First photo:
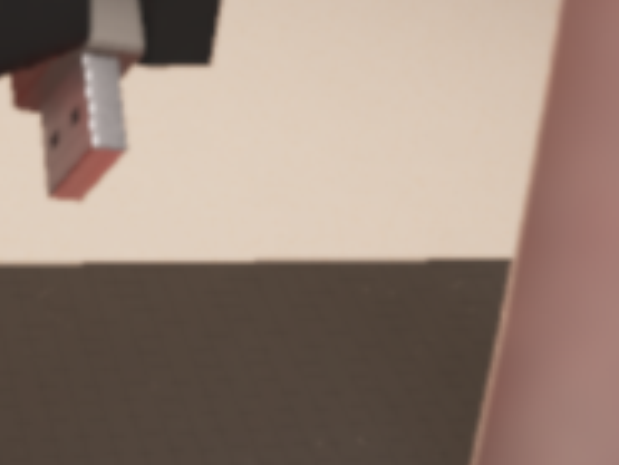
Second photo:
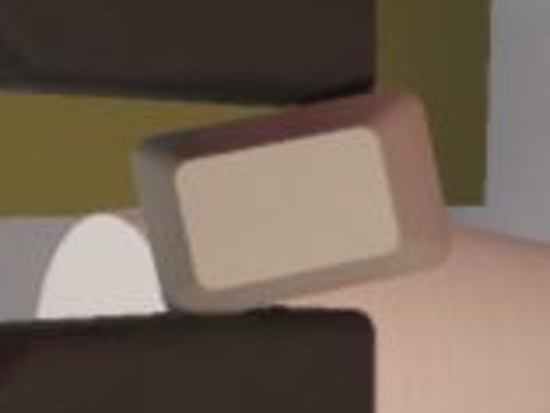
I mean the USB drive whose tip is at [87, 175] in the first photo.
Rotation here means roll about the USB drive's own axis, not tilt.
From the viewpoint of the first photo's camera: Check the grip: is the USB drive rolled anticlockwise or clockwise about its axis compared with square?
Clockwise

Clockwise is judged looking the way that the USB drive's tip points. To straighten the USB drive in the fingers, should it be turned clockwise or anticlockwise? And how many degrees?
Clockwise, 12°
